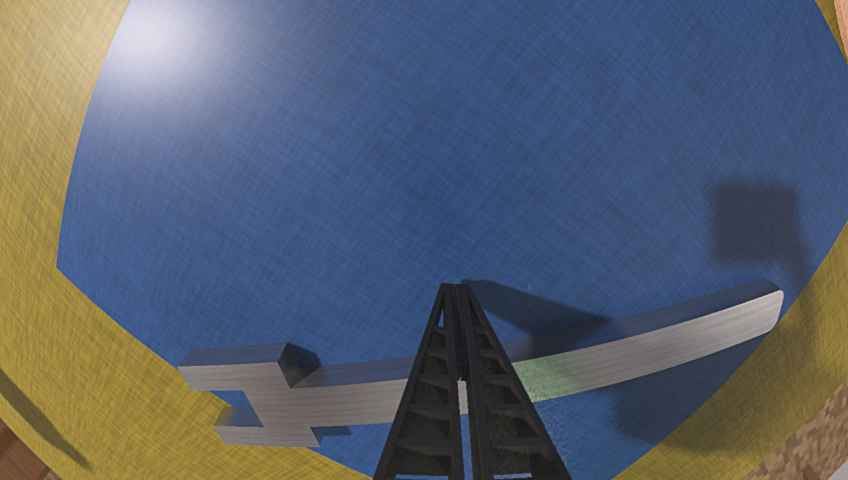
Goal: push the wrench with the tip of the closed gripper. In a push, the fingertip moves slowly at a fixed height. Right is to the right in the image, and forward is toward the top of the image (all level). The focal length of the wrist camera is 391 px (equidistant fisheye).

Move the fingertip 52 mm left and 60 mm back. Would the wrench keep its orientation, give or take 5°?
No

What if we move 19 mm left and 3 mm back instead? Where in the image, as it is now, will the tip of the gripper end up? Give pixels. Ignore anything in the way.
(395, 299)

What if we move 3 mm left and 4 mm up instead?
(445, 297)

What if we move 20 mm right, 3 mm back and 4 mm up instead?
(516, 305)

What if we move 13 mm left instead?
(412, 291)
